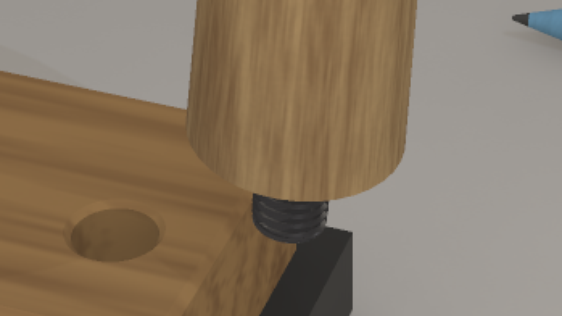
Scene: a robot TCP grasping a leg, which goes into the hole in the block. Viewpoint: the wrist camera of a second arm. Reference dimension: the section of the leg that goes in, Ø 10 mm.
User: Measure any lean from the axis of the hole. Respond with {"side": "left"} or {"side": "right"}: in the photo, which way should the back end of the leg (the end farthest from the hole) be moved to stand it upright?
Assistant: {"side": "left"}
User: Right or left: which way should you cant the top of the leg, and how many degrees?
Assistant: Left, 4.9 degrees
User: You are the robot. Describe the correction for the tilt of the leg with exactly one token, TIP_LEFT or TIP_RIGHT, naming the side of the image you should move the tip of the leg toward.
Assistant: TIP_RIGHT
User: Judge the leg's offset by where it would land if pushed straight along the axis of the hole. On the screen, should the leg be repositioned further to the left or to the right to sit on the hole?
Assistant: It should be repositioned further to the left.
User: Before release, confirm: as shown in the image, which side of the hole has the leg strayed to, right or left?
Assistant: Right
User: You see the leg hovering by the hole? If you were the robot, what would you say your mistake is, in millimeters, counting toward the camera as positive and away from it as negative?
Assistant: +5.6 mm
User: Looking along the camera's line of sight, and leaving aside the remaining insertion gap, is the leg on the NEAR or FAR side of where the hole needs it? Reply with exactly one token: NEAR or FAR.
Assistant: NEAR
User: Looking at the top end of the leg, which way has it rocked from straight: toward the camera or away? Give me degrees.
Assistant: Toward the camera, 2.8°
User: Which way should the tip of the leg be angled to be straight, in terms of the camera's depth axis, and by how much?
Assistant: Toward the camera, 2.8°
